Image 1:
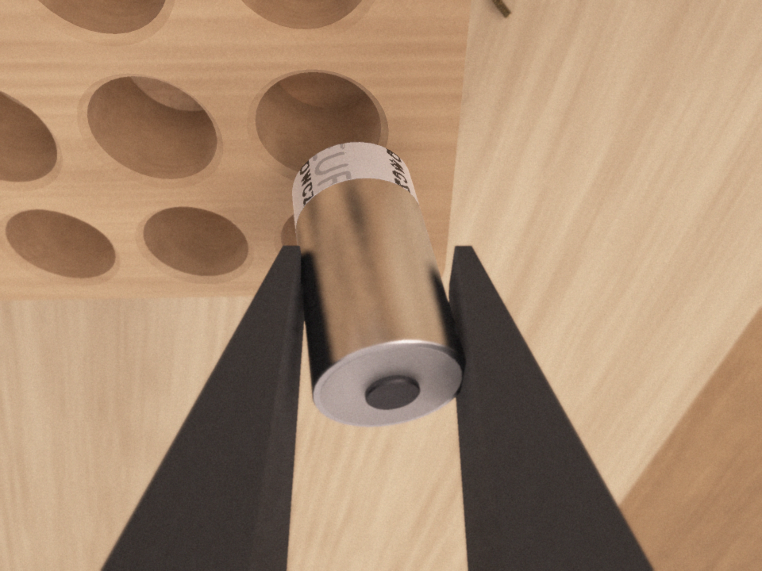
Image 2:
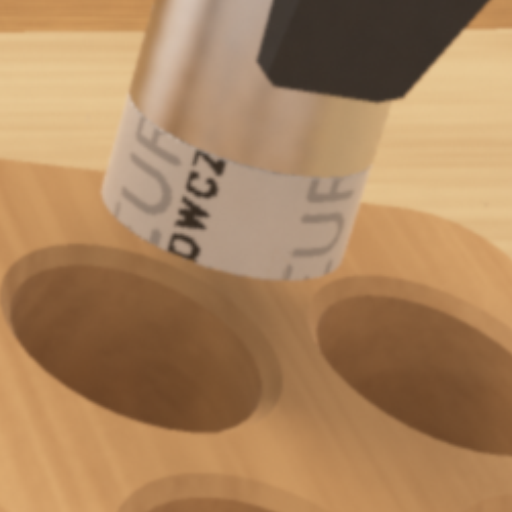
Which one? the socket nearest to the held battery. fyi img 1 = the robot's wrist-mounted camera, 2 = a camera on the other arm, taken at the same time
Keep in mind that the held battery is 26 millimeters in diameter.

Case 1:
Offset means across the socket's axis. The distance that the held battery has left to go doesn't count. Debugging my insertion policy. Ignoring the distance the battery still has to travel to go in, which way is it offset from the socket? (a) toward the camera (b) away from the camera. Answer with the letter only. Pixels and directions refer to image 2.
b
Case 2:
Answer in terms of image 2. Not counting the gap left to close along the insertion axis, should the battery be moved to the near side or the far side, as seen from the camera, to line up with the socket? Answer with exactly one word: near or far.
near
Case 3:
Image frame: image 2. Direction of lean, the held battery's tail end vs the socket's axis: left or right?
left
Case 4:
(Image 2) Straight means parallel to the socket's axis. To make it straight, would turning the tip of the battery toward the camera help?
No
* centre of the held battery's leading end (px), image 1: [352, 190]
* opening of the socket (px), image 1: [318, 132]
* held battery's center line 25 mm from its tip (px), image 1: [369, 276]
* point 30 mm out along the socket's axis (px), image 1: [308, 233]
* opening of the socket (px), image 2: [142, 333]
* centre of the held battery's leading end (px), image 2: [221, 224]
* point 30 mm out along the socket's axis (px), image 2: [245, 89]
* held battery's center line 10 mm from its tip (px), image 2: [246, 137]
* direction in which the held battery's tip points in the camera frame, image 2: [-0.24, 0.92, 0.31]
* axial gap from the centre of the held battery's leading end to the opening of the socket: 10 mm
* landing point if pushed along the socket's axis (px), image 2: [189, 297]
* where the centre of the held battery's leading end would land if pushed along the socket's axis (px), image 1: [353, 161]
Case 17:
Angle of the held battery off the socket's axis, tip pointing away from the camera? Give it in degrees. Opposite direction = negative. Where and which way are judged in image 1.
+3
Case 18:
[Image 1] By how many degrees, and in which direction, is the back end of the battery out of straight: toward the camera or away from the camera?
3°, toward the camera
